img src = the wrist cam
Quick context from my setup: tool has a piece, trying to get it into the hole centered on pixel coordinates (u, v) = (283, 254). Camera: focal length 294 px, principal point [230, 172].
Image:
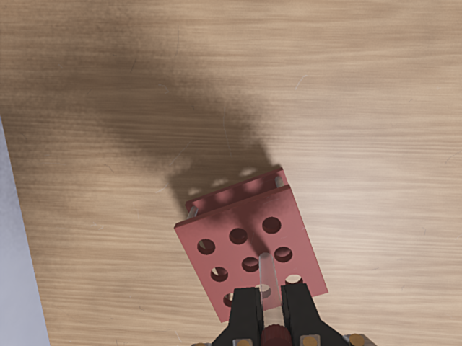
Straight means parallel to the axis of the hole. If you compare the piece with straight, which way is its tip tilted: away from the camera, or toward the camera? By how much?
Away from the camera, 11 degrees

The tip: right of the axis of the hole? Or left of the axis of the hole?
left

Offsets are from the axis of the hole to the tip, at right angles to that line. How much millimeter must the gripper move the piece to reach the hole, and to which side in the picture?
11.0 mm to the right

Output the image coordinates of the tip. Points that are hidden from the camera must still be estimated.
[265, 258]

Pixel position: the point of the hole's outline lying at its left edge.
[273, 255]

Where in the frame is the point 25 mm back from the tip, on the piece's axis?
[268, 278]

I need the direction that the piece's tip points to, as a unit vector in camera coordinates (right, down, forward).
[0.07, -0.12, 0.99]

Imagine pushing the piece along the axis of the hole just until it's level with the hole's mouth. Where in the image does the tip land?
[265, 255]

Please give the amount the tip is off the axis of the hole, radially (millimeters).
11.0
